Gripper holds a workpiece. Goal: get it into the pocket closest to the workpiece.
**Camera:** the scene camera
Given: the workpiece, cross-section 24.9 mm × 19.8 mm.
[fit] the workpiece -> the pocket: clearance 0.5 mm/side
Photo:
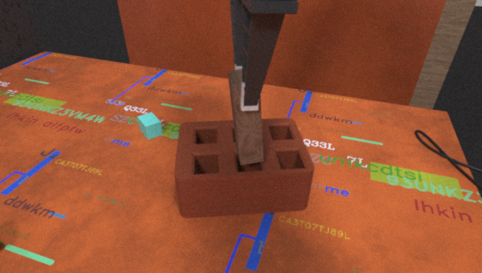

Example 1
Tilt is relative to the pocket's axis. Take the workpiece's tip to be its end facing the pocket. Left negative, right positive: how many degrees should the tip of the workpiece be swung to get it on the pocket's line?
-5°
